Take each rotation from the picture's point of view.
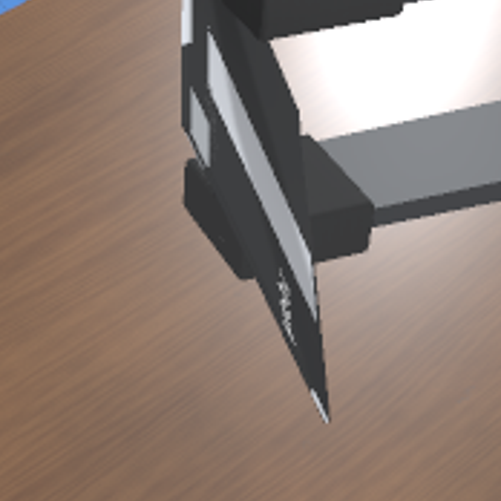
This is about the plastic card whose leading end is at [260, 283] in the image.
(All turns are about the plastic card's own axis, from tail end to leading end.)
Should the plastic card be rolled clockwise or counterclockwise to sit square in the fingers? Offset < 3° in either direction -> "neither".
Clockwise
